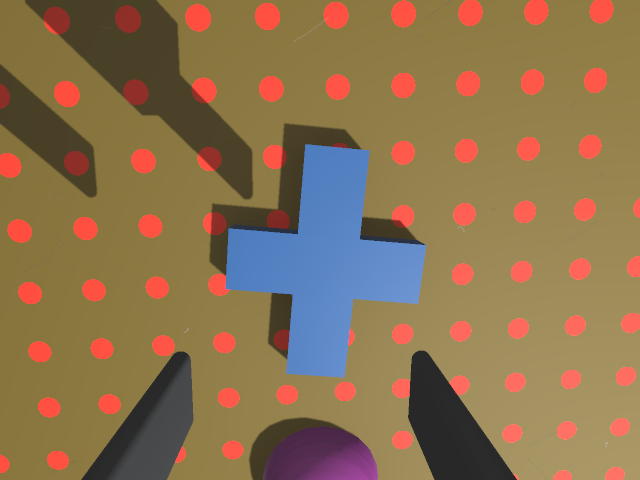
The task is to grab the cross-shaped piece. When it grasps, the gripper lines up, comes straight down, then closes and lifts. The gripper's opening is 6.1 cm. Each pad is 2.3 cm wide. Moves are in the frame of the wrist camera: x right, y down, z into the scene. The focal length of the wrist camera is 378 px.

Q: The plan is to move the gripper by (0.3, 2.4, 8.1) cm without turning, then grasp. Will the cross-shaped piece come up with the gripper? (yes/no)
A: yes

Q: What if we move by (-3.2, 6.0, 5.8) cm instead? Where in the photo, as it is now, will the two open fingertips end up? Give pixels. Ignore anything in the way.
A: (165, 473) and (306, 470)

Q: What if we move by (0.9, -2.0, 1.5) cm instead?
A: (236, 305) and (425, 305)
